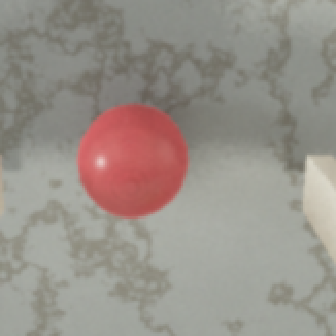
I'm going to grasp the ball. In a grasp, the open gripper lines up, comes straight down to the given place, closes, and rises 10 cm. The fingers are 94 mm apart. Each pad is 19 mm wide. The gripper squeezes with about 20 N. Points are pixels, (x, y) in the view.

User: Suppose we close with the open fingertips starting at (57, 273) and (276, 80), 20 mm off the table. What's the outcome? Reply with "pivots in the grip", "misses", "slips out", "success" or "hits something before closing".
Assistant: success
